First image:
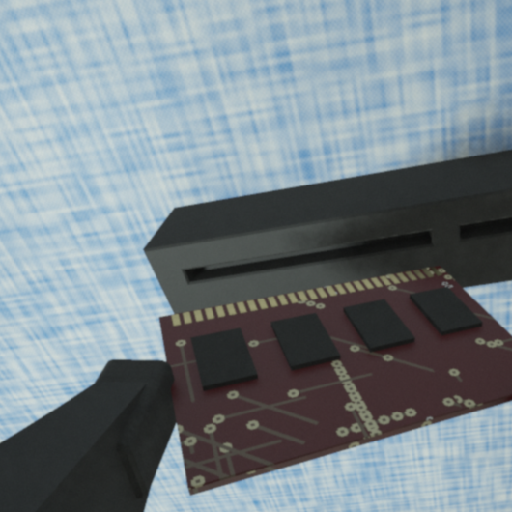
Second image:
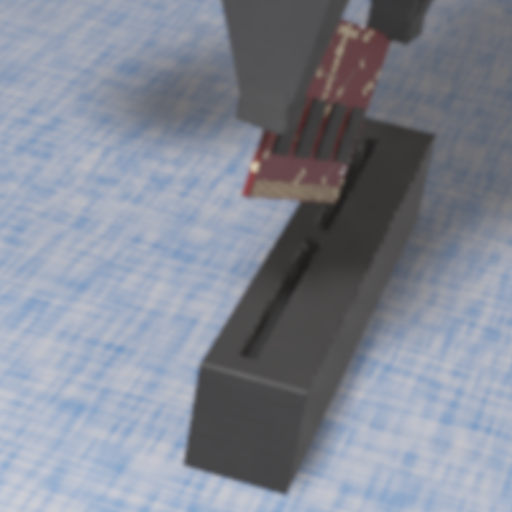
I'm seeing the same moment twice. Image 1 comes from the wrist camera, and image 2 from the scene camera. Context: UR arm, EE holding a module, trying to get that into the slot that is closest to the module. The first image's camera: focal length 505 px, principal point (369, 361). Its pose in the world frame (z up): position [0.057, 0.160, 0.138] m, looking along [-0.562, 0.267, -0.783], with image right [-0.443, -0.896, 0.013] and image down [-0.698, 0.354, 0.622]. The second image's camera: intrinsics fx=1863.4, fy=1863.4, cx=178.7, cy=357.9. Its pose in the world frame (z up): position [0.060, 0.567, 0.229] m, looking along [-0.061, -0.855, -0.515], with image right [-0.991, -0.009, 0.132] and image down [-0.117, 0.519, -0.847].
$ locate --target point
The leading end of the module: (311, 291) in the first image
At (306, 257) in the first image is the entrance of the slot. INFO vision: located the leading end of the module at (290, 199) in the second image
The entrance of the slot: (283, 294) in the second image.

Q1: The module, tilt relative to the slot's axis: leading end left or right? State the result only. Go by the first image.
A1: left
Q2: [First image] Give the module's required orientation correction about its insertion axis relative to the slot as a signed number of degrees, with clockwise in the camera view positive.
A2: -11.2°
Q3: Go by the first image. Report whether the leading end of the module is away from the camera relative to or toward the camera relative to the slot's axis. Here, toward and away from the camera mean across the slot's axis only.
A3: toward
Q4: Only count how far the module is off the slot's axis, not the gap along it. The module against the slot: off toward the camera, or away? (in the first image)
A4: toward the camera
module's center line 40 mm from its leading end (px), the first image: (394, 427)
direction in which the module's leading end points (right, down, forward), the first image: [-0.38, -0.60, 0.70]
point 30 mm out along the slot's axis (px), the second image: (305, 176)
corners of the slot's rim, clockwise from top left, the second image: (307, 238), (321, 241), (255, 358), (239, 354)
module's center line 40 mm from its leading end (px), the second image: (350, 26)
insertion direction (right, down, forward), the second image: [-0.13, 0.85, 0.52]
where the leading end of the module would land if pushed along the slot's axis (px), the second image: (275, 284)
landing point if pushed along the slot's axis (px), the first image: (318, 244)
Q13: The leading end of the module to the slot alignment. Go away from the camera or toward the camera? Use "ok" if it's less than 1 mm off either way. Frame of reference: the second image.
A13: toward
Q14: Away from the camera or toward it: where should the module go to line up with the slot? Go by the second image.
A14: Toward it
